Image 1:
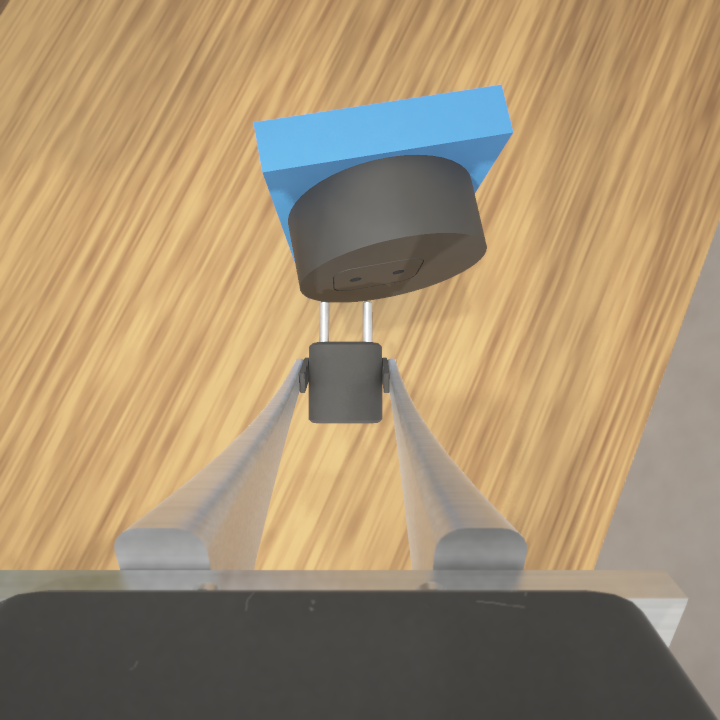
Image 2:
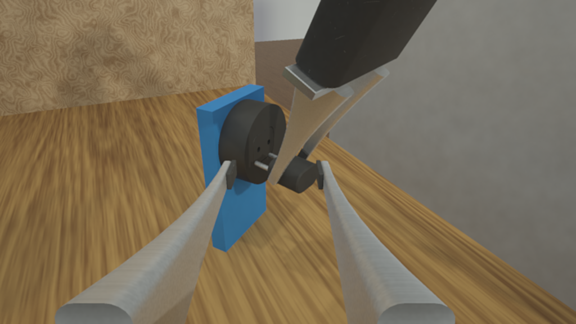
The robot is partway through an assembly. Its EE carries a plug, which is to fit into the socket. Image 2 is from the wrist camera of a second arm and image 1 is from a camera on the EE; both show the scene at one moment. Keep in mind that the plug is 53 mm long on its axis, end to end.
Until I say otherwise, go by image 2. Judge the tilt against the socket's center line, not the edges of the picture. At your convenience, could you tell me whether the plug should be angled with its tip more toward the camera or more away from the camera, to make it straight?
Toward
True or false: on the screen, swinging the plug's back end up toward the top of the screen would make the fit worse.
False
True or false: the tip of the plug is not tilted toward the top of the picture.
False
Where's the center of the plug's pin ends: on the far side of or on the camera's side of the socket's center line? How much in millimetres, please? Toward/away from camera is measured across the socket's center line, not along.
camera's side, 10.3 mm
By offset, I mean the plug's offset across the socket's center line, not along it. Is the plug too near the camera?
Yes
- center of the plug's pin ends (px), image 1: [345, 302]
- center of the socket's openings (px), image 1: [377, 275]
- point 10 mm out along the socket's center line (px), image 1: [381, 298]
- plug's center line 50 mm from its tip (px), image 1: [345, 415]
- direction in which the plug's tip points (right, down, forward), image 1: [0.00, -1.00, 0.08]
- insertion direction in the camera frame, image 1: [-0.19, -0.98, 0.09]
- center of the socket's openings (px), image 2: [263, 145]
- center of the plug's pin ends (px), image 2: [262, 158]
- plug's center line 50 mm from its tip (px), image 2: [305, 177]
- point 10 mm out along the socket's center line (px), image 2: [272, 147]
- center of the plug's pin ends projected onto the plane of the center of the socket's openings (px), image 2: [255, 156]
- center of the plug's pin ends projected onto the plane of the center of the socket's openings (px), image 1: [342, 285]
